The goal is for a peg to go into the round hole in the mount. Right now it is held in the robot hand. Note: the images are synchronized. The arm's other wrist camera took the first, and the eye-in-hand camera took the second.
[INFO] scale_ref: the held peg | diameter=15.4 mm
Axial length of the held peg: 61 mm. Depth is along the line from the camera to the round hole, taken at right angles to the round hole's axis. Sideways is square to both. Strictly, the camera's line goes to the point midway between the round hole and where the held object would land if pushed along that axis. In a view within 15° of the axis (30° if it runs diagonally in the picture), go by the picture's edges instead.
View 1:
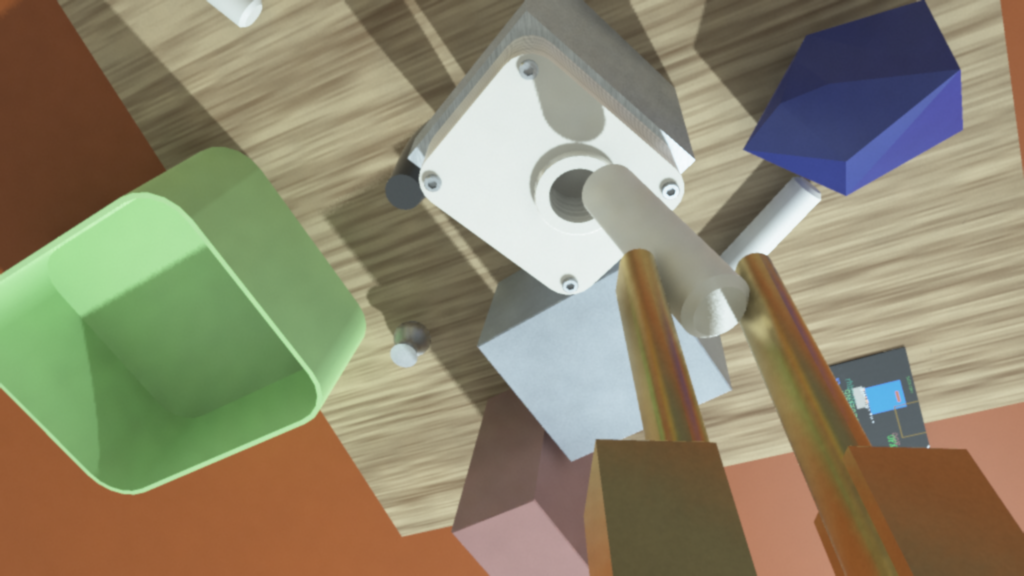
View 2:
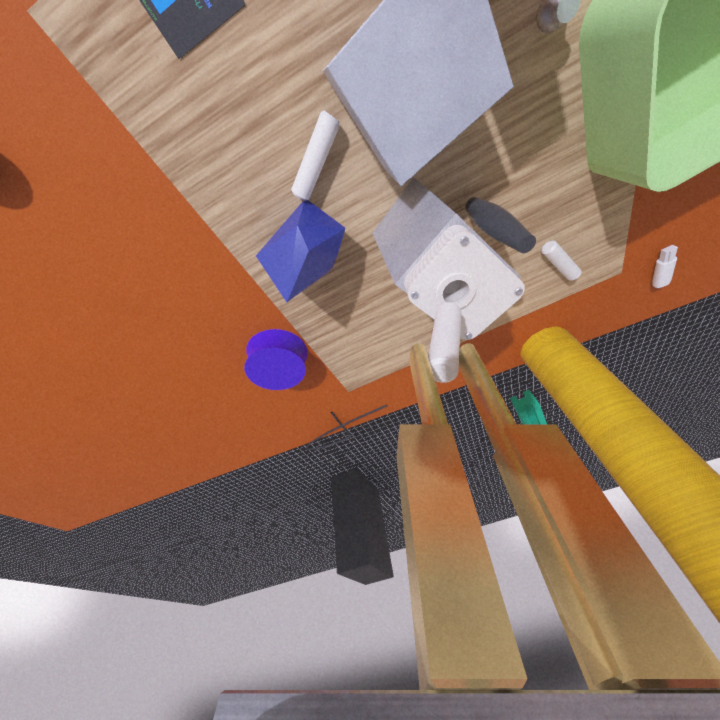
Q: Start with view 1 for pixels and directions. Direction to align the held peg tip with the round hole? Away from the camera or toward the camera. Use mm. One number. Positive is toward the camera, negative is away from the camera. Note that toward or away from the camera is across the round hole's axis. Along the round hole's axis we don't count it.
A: -6.5
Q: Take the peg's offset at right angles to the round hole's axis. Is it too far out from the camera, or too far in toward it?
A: Too far in toward the camera, 6.5 mm.
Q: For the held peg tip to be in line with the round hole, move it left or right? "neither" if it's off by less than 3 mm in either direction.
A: left
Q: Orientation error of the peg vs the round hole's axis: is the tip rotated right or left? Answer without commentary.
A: left
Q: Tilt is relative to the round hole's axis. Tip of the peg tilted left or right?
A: Left
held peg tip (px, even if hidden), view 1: [606, 188]
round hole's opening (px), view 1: [578, 196]
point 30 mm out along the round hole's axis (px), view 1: [584, 248]
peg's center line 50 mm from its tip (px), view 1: [695, 284]
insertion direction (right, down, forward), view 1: [0.03, -0.55, 0.84]
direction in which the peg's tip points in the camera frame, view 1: [-0.27, -0.52, 0.81]
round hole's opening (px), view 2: [456, 292]
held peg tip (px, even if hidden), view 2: [448, 312]
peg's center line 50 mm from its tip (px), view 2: [443, 359]
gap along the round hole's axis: 11.0 mm
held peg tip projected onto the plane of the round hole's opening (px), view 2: [444, 304]
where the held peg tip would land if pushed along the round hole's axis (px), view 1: [603, 171]
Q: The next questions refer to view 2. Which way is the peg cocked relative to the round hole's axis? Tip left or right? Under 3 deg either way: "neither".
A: right
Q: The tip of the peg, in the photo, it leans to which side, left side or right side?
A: right
